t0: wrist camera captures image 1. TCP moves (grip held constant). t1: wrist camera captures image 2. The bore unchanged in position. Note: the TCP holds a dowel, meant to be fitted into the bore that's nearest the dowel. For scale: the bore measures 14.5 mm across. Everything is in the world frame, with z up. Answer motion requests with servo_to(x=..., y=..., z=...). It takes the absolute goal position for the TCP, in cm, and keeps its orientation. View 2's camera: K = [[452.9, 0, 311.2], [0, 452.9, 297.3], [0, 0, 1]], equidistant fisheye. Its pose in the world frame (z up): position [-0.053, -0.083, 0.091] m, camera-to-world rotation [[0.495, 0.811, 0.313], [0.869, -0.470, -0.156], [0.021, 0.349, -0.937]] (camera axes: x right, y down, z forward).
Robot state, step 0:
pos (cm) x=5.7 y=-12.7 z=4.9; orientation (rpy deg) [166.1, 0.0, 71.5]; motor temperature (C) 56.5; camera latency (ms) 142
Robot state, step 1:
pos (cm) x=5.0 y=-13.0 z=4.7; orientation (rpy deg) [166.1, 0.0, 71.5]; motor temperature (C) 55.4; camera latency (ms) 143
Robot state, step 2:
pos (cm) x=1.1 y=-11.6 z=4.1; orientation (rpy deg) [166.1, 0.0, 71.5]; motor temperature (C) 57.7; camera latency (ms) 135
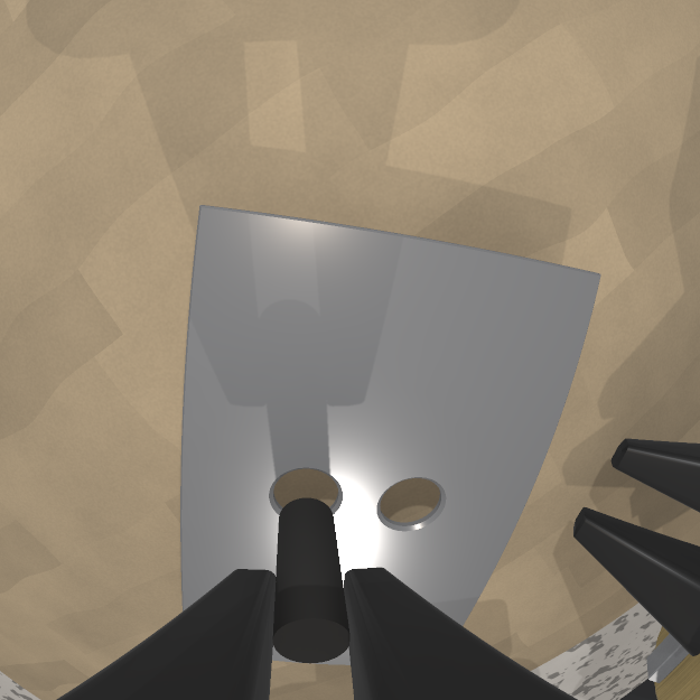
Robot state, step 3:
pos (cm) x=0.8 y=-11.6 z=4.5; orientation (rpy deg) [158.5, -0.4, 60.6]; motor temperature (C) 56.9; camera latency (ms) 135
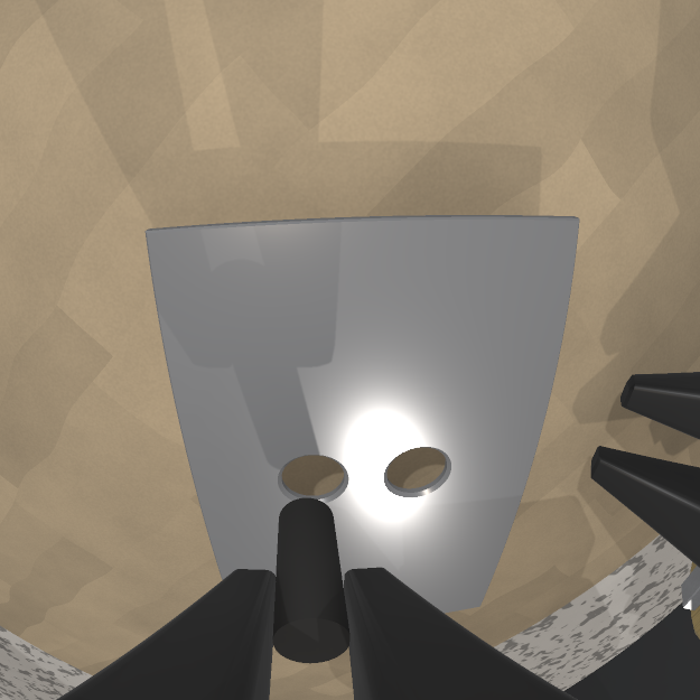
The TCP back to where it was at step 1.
servo_to(x=5.0, y=-13.0, z=4.7)
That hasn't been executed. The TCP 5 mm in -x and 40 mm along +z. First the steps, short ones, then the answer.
Now at x=0.8 y=-11.6 z=4.5
Move by x=-0.5 y=0.0 z=4.0
x: 0.8 - 0.5 = 0.3
y: -11.6 + 0.0 = -11.6
z: 4.5 + 4.0 = 8.5
So: servo_to(x=0.3, y=-11.6, z=8.5)
